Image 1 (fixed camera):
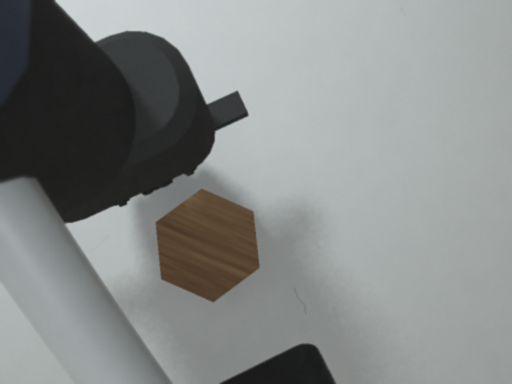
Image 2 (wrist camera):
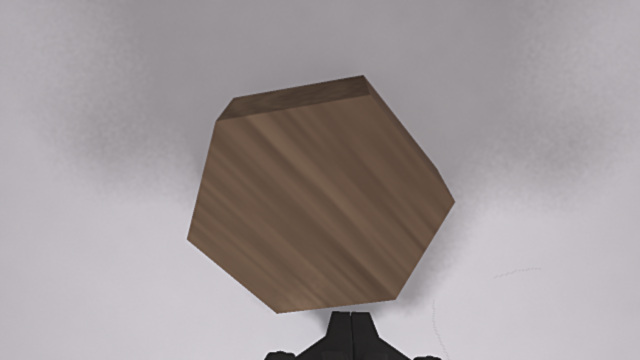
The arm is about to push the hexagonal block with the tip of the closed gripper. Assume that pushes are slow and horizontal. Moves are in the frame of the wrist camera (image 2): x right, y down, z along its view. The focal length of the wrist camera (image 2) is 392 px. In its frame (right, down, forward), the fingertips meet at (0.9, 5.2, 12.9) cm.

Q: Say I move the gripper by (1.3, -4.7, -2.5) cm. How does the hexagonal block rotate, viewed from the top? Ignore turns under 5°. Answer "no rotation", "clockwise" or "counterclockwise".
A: counterclockwise
